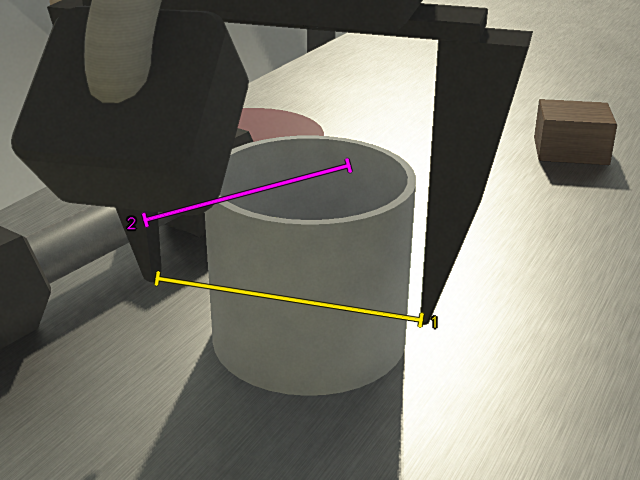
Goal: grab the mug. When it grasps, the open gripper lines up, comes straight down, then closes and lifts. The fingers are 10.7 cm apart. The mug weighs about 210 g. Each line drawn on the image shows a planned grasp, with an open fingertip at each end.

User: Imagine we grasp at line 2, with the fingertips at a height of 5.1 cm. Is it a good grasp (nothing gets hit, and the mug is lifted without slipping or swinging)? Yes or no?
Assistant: Yes
